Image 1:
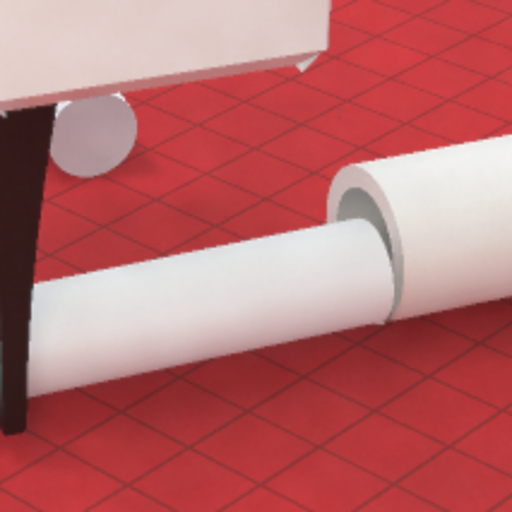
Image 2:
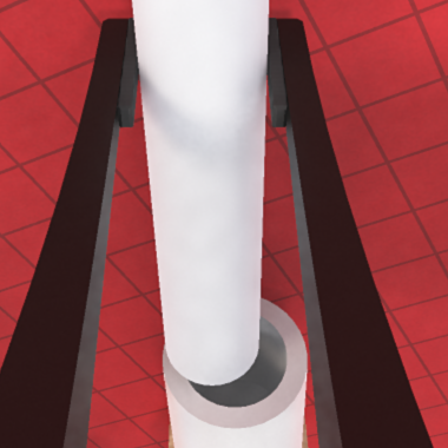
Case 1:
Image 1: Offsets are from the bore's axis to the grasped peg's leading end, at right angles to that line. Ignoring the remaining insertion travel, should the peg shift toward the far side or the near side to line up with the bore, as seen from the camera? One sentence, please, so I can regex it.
It should shift toward the far side.

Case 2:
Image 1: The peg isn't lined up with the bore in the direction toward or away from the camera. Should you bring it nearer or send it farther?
Farther

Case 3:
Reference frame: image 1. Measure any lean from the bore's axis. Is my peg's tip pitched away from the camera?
No.

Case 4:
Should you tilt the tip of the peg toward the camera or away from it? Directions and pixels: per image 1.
away

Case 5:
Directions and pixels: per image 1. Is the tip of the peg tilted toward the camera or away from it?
toward

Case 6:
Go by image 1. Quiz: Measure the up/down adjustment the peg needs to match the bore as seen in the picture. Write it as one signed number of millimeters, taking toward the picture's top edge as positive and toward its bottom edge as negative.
+5.0 mm
